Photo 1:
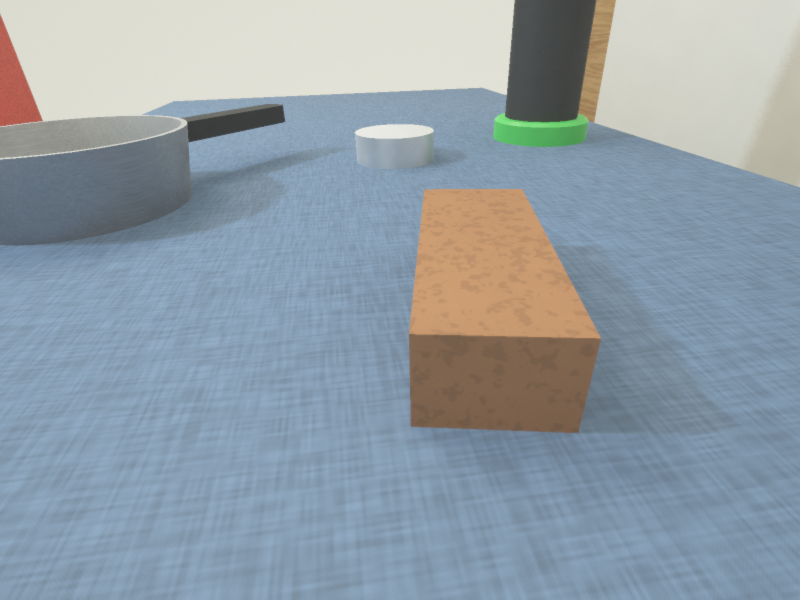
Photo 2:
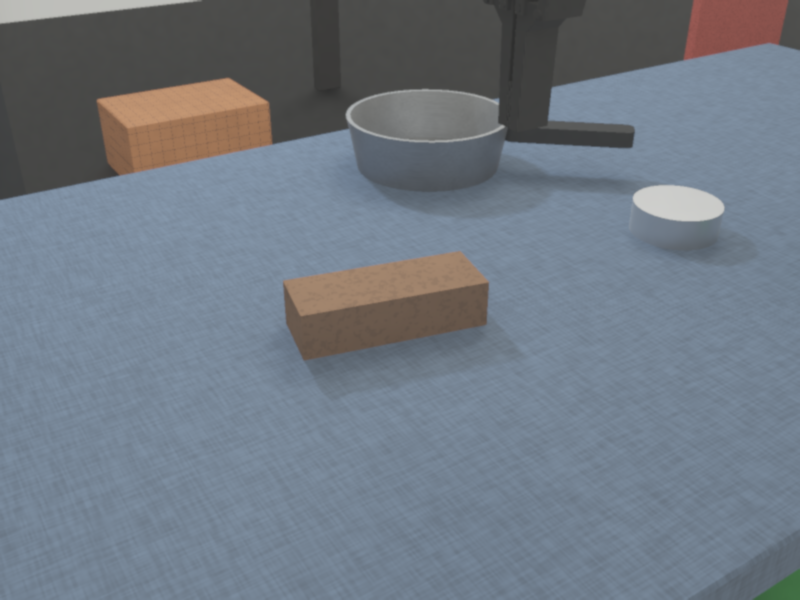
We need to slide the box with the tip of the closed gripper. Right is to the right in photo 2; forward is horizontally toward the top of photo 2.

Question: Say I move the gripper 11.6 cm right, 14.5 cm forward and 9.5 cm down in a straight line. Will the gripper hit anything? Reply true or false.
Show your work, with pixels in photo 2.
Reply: Path of the gripper's tip: [522, 124] to [644, 183]
Height above the table: 13.4 cm to 3.9 cm
Nothing is in the way.
Answer: false
